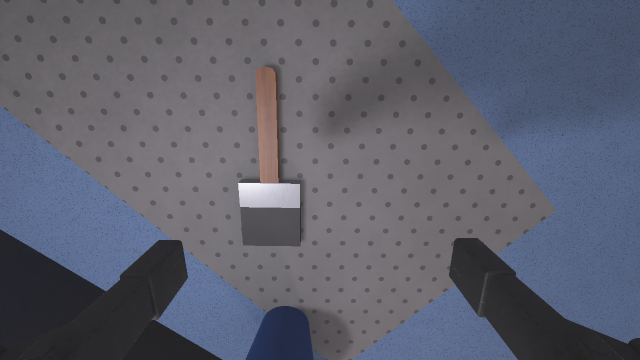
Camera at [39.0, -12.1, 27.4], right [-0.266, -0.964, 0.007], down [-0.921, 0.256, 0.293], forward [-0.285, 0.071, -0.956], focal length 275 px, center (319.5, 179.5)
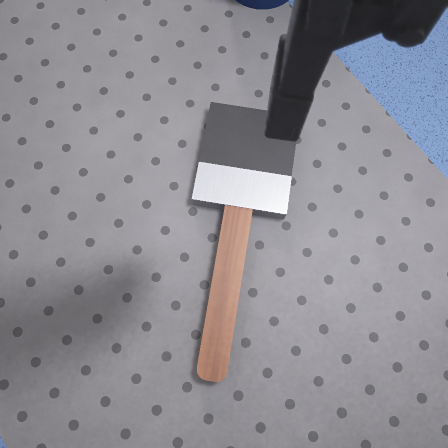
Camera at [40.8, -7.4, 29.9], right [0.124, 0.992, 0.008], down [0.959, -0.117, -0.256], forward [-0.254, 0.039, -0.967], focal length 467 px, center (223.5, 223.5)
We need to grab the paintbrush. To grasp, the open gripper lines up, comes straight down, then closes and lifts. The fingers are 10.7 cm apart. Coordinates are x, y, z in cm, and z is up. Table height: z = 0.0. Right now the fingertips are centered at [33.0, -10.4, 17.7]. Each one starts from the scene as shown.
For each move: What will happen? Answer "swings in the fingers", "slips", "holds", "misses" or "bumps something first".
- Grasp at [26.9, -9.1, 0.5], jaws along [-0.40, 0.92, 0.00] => bumps something first
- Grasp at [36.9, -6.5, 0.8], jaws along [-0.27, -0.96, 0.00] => holds
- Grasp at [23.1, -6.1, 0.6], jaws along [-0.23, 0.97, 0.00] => misses
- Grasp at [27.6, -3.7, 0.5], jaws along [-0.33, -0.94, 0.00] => holds
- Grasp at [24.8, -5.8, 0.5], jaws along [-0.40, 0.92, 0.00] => slips
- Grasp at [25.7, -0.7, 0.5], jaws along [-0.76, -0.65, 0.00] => slips
